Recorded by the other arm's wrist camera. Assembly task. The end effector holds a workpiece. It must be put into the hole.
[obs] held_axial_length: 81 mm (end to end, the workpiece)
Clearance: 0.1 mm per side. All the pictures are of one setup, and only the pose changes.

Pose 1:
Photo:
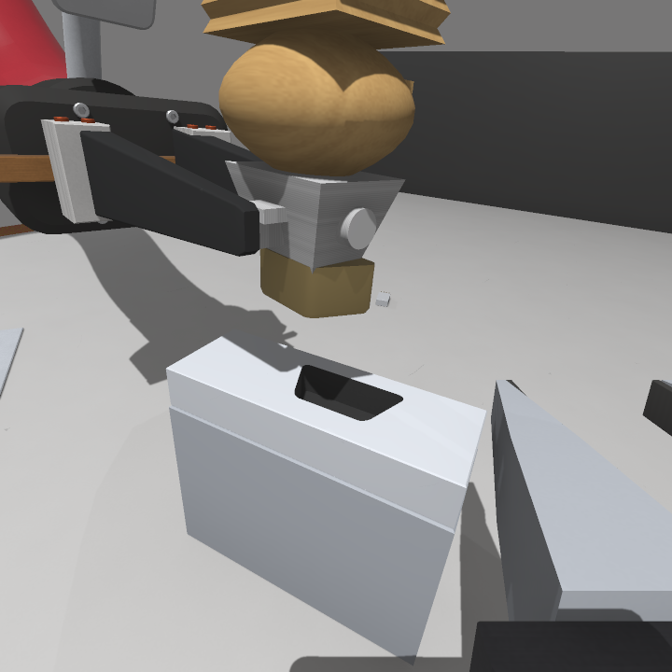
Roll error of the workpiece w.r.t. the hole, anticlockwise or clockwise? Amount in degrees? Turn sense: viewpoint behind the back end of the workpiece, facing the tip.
20.9° clockwise

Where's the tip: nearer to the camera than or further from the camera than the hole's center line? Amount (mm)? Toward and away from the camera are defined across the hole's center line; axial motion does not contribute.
6.4 mm further

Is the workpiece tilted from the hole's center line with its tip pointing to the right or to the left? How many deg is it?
0.0°

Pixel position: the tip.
(306, 298)

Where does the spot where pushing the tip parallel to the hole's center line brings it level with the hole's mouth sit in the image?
(303, 378)

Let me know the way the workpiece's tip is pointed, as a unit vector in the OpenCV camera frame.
[-0.07, 0.88, 0.46]

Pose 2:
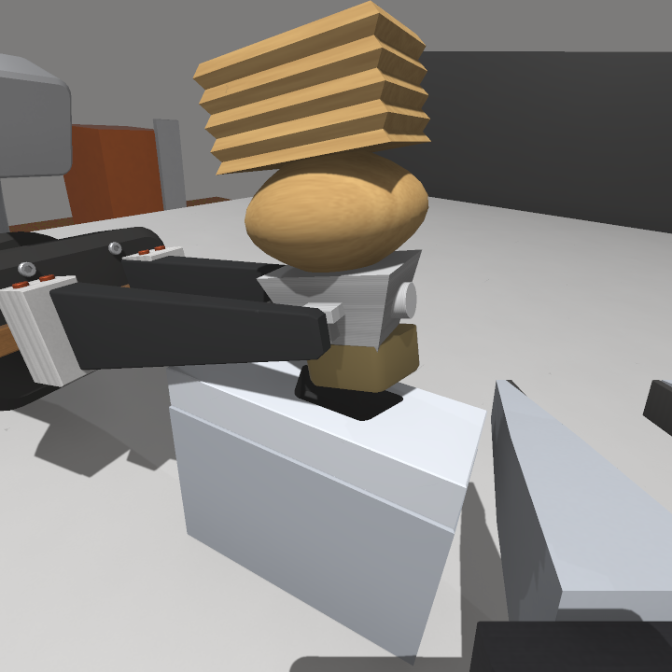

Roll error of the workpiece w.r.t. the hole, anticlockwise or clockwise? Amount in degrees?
0.0°

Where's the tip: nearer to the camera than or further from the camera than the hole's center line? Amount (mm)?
2.4 mm further

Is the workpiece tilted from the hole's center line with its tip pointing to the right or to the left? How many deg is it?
13.1° right

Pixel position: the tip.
(356, 375)

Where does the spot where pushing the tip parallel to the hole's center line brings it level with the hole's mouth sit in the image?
(355, 390)

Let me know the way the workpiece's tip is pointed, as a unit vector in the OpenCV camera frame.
[0.15, 0.92, 0.36]

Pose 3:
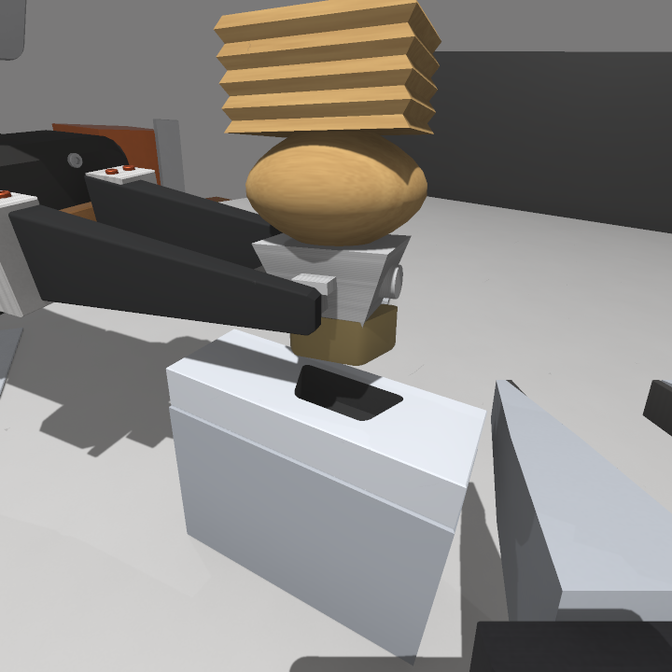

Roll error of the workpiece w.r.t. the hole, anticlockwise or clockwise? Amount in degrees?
4.8° anticlockwise

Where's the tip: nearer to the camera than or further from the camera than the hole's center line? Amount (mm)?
9.8 mm further

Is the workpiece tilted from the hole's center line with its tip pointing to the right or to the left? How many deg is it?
4.6° right

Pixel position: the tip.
(335, 349)

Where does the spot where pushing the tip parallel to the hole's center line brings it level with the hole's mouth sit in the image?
(333, 374)

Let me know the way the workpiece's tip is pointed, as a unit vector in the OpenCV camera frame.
[0.00, 0.92, 0.40]

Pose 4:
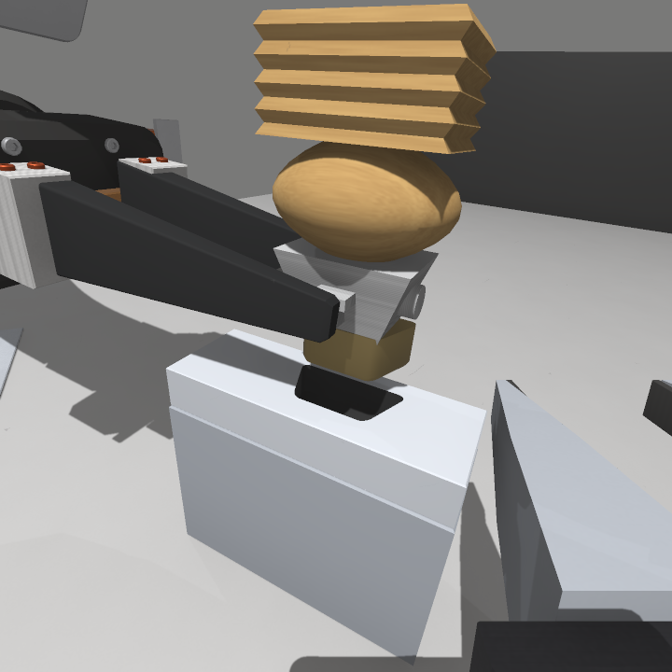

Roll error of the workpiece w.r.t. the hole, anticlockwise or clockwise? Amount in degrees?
0.0°

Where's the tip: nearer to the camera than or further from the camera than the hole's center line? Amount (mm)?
7.3 mm further

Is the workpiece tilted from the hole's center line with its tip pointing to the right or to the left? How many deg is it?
0.0°

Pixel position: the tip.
(348, 358)

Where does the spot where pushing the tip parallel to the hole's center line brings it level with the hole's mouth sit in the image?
(345, 379)

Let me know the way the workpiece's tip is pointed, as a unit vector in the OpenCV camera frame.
[-0.07, 0.88, 0.46]

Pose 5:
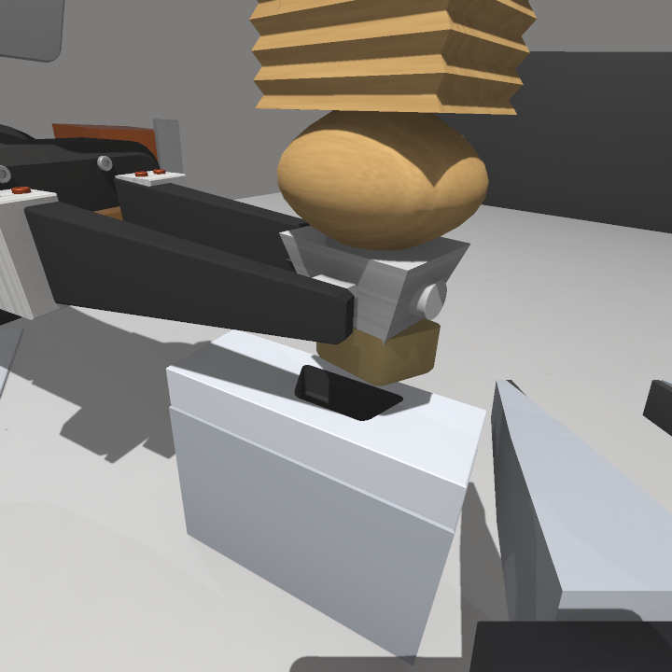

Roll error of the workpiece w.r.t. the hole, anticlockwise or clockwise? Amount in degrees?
15.8° clockwise

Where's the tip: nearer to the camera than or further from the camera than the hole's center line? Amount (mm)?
2.3 mm nearer

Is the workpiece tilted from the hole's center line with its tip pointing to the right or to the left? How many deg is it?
2.8° right

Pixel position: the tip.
(364, 358)

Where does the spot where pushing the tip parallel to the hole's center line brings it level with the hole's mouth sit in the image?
(359, 400)

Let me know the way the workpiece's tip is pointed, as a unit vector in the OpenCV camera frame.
[-0.02, 0.88, 0.48]

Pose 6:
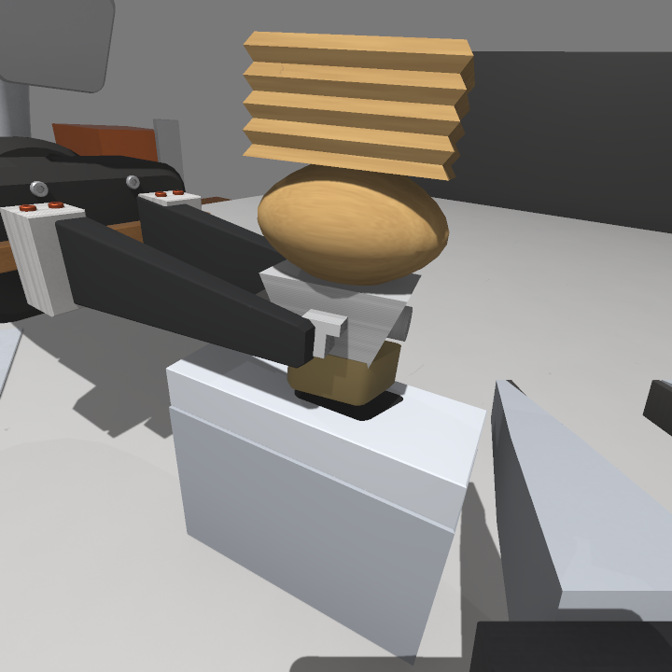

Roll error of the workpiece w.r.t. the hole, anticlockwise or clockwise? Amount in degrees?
8.3° anticlockwise

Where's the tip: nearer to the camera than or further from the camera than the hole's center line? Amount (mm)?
1.1 mm further

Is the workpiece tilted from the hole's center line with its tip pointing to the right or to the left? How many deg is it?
1.4° left

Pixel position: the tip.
(333, 383)

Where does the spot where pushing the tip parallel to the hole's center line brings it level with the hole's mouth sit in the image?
(332, 390)

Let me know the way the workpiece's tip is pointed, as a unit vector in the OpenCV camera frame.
[-0.10, 0.91, 0.41]

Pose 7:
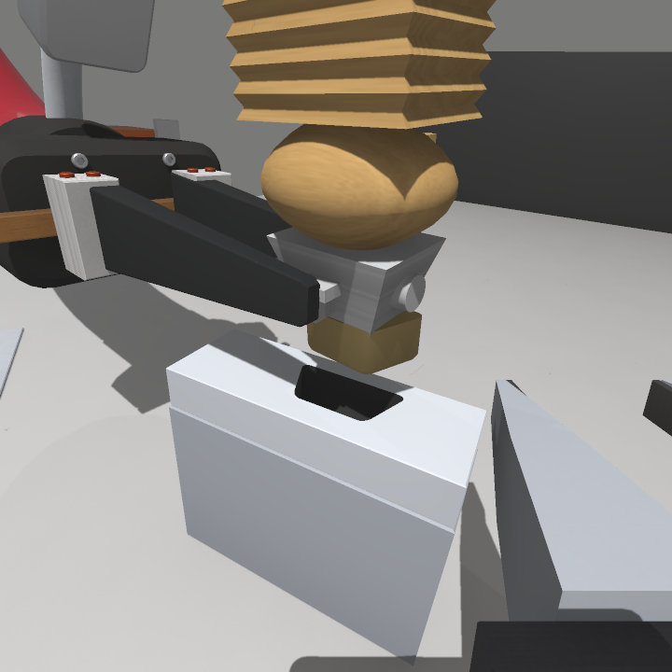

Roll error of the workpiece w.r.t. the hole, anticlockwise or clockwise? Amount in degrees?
13.7° clockwise

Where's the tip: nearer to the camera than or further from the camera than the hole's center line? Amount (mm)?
5.0 mm further

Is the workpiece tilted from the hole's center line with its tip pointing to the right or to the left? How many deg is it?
4.8° right

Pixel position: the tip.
(353, 348)

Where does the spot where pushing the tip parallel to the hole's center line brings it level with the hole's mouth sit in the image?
(349, 384)

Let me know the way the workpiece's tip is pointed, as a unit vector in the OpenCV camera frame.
[0.02, 0.85, 0.52]

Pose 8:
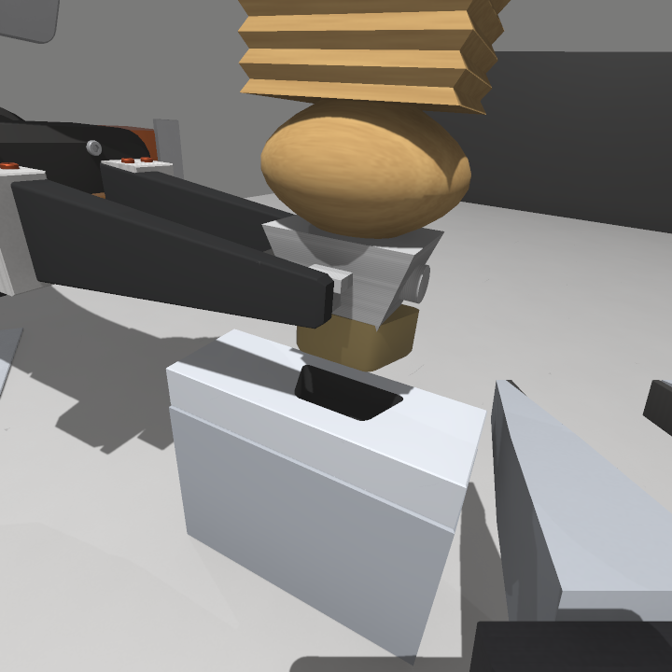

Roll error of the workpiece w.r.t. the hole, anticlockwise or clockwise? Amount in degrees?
0.0°

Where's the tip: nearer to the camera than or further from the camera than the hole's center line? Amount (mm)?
0.0 mm

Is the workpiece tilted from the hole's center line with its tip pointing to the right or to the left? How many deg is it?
0.0°

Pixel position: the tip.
(345, 348)

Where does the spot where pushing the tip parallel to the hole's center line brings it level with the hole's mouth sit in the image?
(340, 393)

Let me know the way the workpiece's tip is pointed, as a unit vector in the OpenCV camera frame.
[-0.07, 0.88, 0.46]
